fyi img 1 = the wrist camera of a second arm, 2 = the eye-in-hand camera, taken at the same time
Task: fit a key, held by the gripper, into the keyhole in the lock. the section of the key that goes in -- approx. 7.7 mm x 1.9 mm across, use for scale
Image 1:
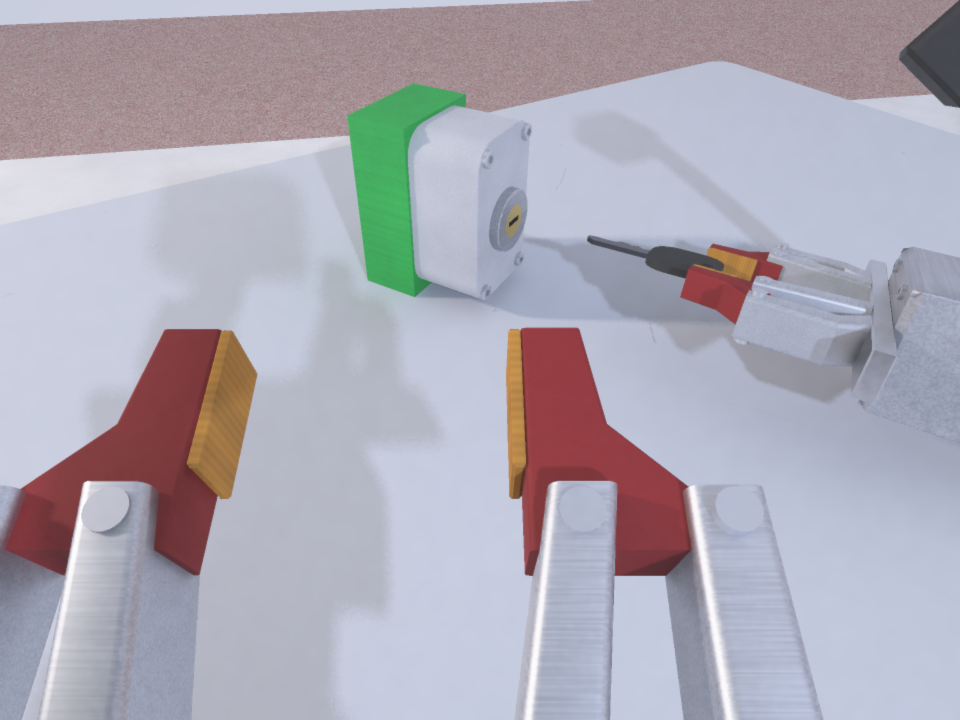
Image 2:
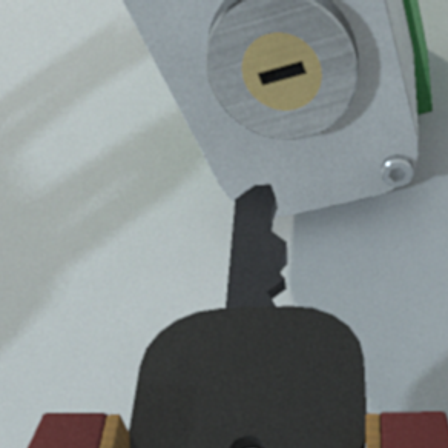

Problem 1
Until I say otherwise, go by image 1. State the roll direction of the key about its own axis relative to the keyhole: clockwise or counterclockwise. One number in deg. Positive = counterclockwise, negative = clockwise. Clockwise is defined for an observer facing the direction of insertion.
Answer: -15
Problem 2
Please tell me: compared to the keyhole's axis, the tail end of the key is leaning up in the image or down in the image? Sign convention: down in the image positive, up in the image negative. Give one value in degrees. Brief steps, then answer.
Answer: Tip at [588, 238]
30 mm back along its center line: [664, 258]
If it were straight, that would be at [663, 259]
The difference has a component of 1.3 px up in the image
At about 2.76 px/mm, that's 1.3 / 2.76 = 0.5 mm
Its tail end leans asin(0.5 / 30) = 1° that way, so its tip points down in the image
=> -1
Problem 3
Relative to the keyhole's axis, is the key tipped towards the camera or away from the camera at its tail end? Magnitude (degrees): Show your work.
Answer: Tip at [588, 238]
30 mm back along its center line: [664, 258]
If it were straight, that would be at [663, 259]
The difference has a component of 0.5 px away from the camera
At about 0.47 px/mm, that's 0.5 / 0.47 = 1.1 mm
Its tail end leans asin(1.1 / 30) = 2° that way, so its tip points towards the camera
=> Away, 2°
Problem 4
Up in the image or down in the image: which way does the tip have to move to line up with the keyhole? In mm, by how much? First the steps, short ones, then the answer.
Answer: Tip at [588, 238], keyhole at [513, 221]
Gap along the axis ≈ 32.7 mm
Pushed straight in, it lands at [513, 217]
Its miss has a component of 3.9 px up in the image
Scale that way ≈ 2.5 px/mm
Offset = 3.9 / 2.5 = 1.6 mm
=> Down, 1.6 mm
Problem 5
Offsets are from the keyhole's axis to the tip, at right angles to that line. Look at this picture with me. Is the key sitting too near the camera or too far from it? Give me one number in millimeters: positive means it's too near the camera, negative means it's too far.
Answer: +0.9 mm
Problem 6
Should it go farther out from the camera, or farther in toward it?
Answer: Farther out from the camera, 0.9 mm.
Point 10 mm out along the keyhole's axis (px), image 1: [535, 227]
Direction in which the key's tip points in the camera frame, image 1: [-0.88, -0.32, 0.35]
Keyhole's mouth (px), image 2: [281, 73]
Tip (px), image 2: [263, 189]
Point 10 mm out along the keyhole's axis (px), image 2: [278, 107]
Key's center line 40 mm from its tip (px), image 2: [251, 416]
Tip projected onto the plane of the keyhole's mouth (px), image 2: [278, 63]
